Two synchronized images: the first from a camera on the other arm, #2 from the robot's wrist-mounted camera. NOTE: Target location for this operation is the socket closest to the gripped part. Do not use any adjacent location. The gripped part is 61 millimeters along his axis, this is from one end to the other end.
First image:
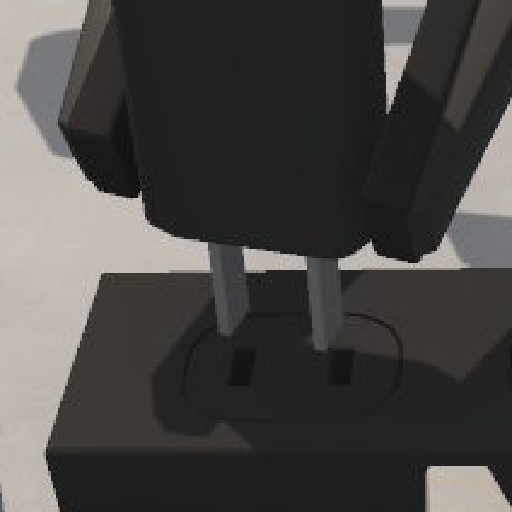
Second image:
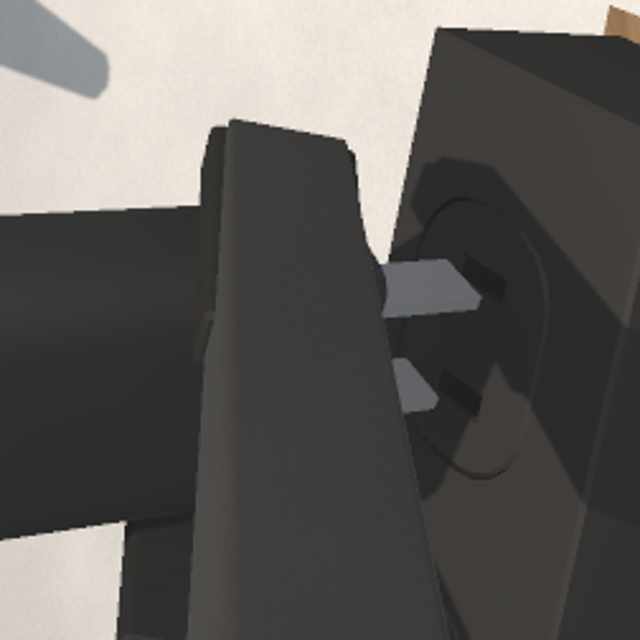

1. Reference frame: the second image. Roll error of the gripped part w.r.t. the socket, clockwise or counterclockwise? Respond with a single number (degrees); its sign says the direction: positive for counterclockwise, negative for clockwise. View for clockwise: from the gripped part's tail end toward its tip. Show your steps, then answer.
Across its tip, its midline runs from (420, 388) to (466, 277)
Matched to the socket, that would run from (430, 398) to (455, 268)
So it's rolled about 15° clockwise
Answer: -15
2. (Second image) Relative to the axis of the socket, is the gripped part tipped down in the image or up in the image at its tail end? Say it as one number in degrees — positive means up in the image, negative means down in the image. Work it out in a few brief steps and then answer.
Tip at (443, 333)
30 mm back along its center line: (198, 358)
If it were straight, that would be at (191, 347)
The difference has a component of 11.4 px down in the image
At about 10.91 px/mm, that's 11.4 / 10.91 = 1.0 mm
Its tail end leans asin(1.0 / 30) = 2° that way, so its tip points up in the image
Answer: -2
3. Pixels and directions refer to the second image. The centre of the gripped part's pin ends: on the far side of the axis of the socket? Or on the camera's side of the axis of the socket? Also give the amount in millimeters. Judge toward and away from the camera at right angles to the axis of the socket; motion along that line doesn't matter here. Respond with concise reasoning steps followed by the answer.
The second image: tip at (443, 333), socket at (468, 336)
The first image: tip at (281, 330), socket at (292, 365)
Let g be the gap along the axis, d the offset away from the second image's camera, and s the offset downward in the second image
s ≈ -0.4 mm
In the second image it looks 2.6 mm out along the axis: 0.78 g + 0.62 d = 2.6
In the first image it looks 4.5 mm out along the axis: 0.79 g - 0.59 d + 0.16 s = 4.5
Solving: g = 4.6 mm, d = -1.6 mm
Answer: Camera's side, 1.6 mm
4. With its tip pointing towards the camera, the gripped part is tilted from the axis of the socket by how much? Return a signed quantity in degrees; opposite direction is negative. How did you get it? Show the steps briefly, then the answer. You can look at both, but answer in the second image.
Tip at (443, 333)
30 mm back along its center line: (198, 358)
If it were straight, that would be at (191, 347)
The difference has a component of 5.4 px towards the camera
At about 5.41 px/mm, that's 5.4 / 5.41 = 1.0 mm
Its tail end leans asin(1.0 / 30) = 2° that way, so its tip points away from the camera
Answer: -2
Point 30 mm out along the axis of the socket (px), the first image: (265, 159)
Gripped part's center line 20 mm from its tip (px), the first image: (266, 189)
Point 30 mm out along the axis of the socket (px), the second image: (224, 350)
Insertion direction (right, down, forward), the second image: [0.85, 0.08, 0.52]
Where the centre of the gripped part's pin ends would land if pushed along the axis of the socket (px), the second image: (478, 331)
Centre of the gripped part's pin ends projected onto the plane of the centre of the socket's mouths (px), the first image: (285, 359)
